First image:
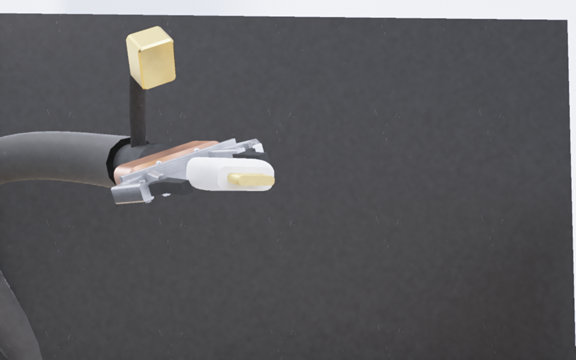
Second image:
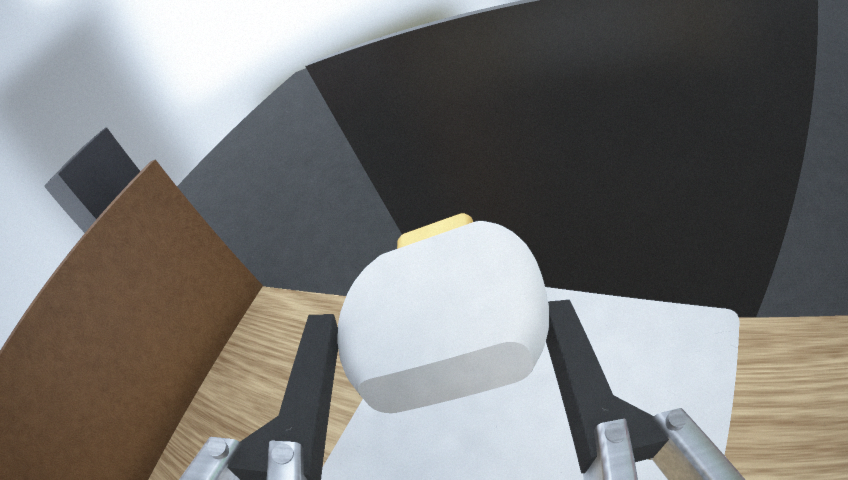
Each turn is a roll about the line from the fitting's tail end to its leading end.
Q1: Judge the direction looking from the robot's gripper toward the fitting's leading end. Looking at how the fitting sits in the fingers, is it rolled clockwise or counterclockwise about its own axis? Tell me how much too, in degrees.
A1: counterclockwise, 19 degrees
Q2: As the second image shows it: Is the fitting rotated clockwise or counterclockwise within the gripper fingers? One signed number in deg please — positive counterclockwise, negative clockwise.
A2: 19
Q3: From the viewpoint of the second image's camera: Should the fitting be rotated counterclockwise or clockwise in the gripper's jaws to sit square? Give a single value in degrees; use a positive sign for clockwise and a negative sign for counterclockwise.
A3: 19
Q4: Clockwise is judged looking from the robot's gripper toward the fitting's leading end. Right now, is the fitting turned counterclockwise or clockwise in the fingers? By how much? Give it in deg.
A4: counterclockwise, 19 degrees
